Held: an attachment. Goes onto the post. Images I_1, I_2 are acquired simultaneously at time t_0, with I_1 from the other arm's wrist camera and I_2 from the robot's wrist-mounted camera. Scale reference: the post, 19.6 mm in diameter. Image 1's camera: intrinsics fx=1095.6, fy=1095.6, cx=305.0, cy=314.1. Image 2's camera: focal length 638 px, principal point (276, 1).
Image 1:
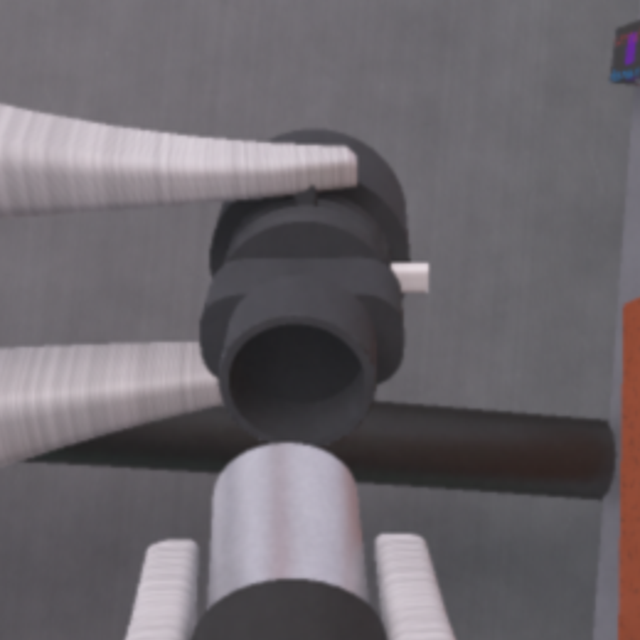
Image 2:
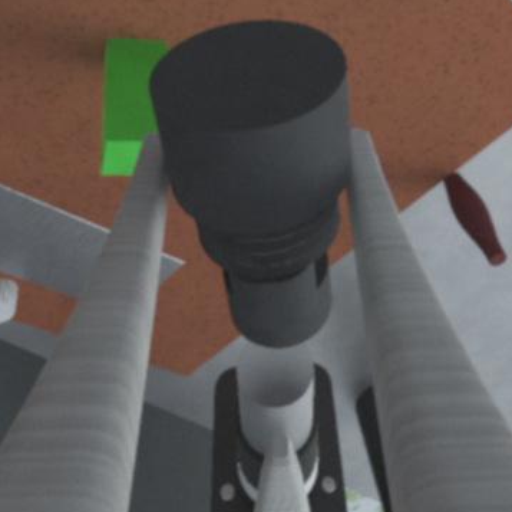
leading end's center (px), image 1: (296, 384)
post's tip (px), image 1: (285, 499)
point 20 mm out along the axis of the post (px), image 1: (283, 409)
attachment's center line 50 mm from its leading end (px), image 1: (311, 249)
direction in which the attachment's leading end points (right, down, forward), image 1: [-0.05, 0.47, -0.88]
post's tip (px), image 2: (275, 366)
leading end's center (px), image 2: (280, 301)
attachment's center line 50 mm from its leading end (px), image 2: (256, 134)
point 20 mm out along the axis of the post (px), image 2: (274, 320)
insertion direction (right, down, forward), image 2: [0.01, 0.85, 0.52]
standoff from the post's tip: 24.0 mm
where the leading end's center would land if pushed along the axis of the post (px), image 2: (281, 357)
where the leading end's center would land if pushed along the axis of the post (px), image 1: (301, 489)
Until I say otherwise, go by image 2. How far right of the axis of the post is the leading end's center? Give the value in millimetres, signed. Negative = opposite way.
1.6
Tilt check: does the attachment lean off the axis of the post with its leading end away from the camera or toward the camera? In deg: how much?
toward, 4.5°
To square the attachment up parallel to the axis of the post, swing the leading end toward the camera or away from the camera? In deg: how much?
away, 4.5°
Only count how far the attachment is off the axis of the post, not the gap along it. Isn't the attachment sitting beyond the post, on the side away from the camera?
Yes
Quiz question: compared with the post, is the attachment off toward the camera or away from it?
Away from it
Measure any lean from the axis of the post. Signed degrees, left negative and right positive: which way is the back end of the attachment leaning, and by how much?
-4.9°
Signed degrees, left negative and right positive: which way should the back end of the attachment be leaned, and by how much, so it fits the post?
+4.9°
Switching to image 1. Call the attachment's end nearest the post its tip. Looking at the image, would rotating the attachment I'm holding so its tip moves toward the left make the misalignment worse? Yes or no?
Yes
